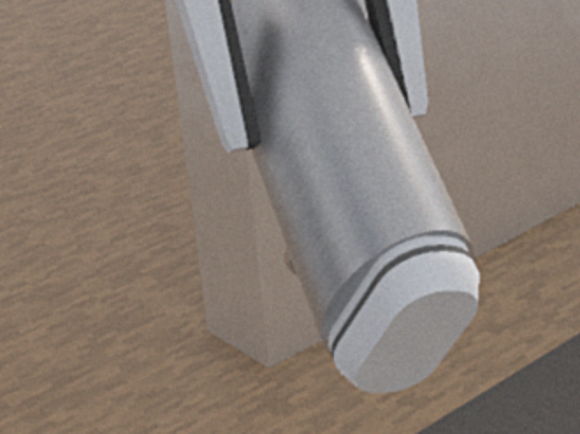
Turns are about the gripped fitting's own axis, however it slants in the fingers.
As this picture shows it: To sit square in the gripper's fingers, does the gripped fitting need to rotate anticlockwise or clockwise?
Anticlockwise
